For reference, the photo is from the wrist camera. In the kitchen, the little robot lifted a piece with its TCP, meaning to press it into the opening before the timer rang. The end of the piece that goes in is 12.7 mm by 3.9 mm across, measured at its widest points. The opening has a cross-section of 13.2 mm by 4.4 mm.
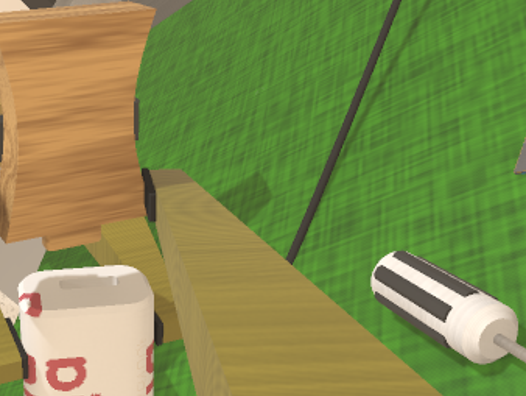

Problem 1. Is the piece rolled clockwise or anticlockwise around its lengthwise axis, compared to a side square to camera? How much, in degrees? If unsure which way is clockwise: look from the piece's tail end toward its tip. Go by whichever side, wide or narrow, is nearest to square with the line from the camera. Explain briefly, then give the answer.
Across its tip, its midline runs from (45, 248) to (98, 237)
Square to the camera, that would run from (43, 243) to (100, 242)
So it's rolled about 22° anticlockwise
Answer: Anticlockwise, 22°
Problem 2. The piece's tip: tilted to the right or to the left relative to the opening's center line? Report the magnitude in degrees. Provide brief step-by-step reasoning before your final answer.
Tip at (72, 242)
30 mm back along its center line: (68, 105)
If it were straight, that would be at (68, 105)
The difference has a component of 0.0 px to the right
At about 5.05 px/mm, that's 0.0 / 5.05 = 0.0 mm
Its tail end leans asin(0.0 / 30) = 0° that way
Answer: 0°
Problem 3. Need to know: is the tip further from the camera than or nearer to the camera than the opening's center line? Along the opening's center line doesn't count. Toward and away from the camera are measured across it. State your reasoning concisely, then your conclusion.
Tip at (72, 242), opening at (89, 282)
Gap along the axis ≈ 11.7 mm
Pushed straight in, it lands at (73, 291)
Its miss has a component of 8.9 px nearer to the camera
Scale that way ≈ 2.24 px/mm
Offset = 8.9 / 2.24 = 4.0 mm
Answer: Nearer
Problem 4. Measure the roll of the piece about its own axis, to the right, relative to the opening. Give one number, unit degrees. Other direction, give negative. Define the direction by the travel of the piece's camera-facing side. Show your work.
Across its tip, its midline runs from (45, 248) to (98, 237)
Matched to the opening, that would run from (43, 244) to (100, 240)
So it's rolled about 16° to the right
Answer: +16
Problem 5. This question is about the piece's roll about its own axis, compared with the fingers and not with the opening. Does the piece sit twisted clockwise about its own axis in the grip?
No
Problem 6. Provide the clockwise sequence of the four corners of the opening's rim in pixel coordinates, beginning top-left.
(58, 280), (116, 275), (120, 285), (60, 289)
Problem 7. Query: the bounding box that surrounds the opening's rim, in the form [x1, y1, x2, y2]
[58, 275, 120, 289]
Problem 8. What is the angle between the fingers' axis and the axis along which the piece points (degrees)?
90°
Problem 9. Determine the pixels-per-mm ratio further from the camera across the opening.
2.2
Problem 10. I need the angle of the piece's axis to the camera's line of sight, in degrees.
64°
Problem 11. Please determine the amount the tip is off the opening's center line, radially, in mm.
5.3 mm
